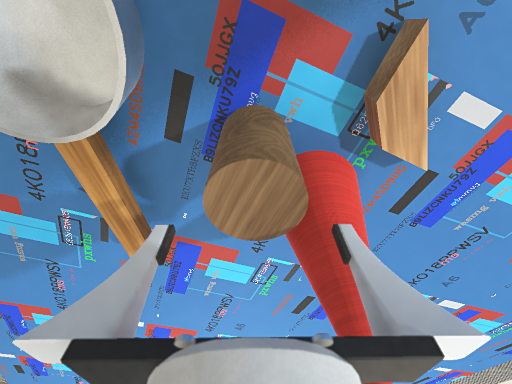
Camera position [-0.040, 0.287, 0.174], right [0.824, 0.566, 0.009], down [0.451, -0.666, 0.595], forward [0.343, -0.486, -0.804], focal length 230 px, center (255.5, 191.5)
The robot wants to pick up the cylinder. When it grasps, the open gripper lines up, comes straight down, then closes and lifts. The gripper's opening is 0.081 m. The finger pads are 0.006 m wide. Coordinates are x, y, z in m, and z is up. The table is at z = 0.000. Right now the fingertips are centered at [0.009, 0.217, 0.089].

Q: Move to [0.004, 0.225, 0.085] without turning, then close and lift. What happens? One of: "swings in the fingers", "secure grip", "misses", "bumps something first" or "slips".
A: misses
